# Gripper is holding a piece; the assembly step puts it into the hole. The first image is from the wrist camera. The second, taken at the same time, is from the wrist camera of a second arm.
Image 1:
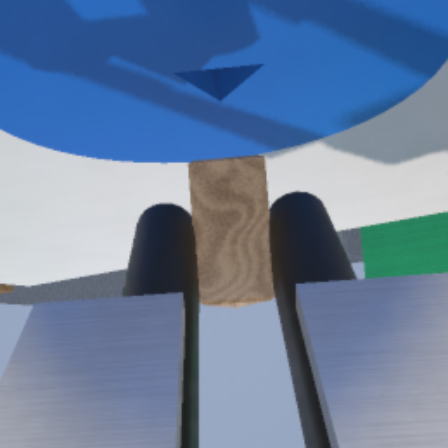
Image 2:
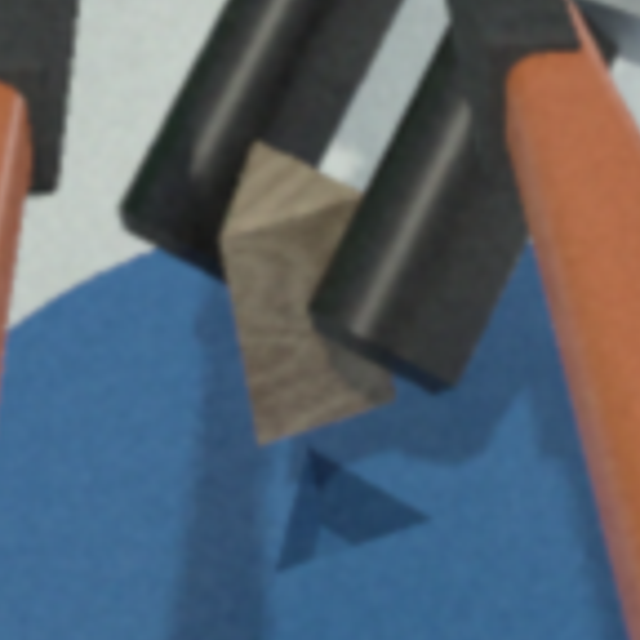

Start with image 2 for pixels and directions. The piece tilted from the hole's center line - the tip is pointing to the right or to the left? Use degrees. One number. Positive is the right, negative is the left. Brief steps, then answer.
Tip at [315, 400]
20 mm back along its center line: [291, 257]
If it were straight, that would be at [291, 257]
The difference has a component of 0.0 px to the left
At about 9.83 px/mm, that's 0.0 / 9.83 = 0.0 mm
Its tail end leans asin(0.0 / 20) = 0° that way
Answer: 0
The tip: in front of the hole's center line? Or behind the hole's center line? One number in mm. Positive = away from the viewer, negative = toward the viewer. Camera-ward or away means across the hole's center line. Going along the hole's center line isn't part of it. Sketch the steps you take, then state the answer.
Image 2: tip at [315, 400], hole at [338, 511]
Image 1: tip at [226, 163], hole at [219, 80]
Let g be the gap along the axis, d the offset away from image 2's camera, and s the offset to the right in image 2
s ≈ -0.6 mm
In image 2 it looks 11.6 mm out along the axis: 0.68 g + 0.73 d = 11.6
In image 1 it looks 16.5 mm out along the axis: 0.91 g - 0.29 d - 0.31 s = 16.5
Solving: g = 17.7 mm, d = -0.6 mm
Answer: -0.6
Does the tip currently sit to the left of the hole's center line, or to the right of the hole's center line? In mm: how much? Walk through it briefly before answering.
Tip at [315, 400], hole at [338, 511]
Gap along the axis ≈ 17.7 mm
Pushed straight in, it lands at [333, 516]
Its miss has a component of 5.5 px to the left
Scale that way ≈ 8.98 px/mm
Offset = 5.5 / 8.98 = 0.6 mm
Answer: left, 0.6 mm
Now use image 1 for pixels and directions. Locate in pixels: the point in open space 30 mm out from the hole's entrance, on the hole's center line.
[230, 220]
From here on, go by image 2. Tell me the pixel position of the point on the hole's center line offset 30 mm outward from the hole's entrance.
[306, 309]
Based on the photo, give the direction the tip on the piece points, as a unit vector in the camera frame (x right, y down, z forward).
[0.14, 0.85, 0.50]
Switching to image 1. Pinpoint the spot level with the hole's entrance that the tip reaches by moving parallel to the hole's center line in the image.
[219, 82]
